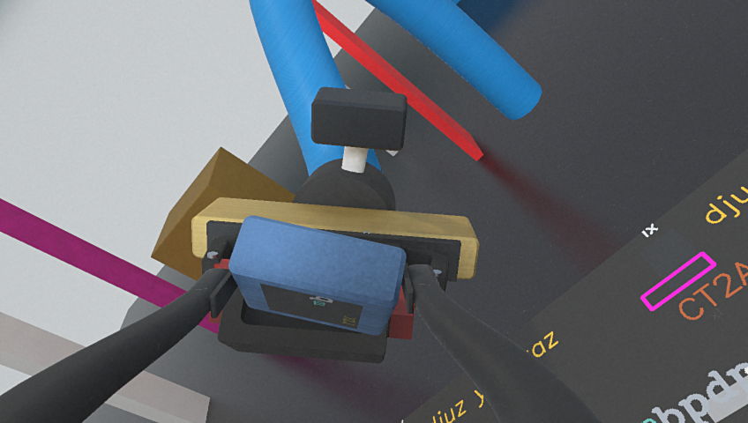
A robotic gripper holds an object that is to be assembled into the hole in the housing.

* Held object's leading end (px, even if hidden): x=319, y=297
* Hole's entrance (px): x=306, y=303
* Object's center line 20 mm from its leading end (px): x=319, y=279
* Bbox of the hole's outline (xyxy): [239, 274, 371, 334]
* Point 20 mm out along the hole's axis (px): x=299, y=290
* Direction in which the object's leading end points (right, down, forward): [-0.09, 0.42, 0.90]
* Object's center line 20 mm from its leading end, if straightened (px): x=313, y=282
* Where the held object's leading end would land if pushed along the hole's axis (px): x=324, y=309

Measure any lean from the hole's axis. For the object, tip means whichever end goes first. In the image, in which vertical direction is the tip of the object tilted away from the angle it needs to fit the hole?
Down

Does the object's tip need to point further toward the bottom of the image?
No

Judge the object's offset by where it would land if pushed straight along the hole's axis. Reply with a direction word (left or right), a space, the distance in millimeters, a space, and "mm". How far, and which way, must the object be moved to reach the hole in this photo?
left 7 mm

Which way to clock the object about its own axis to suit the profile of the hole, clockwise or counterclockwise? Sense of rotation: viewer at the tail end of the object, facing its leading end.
Counterclockwise

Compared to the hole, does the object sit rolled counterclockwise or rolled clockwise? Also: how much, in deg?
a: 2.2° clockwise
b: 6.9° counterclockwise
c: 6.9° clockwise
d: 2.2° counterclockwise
c

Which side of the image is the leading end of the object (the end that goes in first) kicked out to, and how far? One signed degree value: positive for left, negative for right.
4.6°

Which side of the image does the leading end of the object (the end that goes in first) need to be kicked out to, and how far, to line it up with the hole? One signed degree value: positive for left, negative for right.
-4.6°

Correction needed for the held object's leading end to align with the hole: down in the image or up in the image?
Up

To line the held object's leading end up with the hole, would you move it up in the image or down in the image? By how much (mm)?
Up, 2 mm

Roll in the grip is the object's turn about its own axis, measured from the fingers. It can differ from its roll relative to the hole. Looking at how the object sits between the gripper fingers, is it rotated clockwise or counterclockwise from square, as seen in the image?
Clockwise
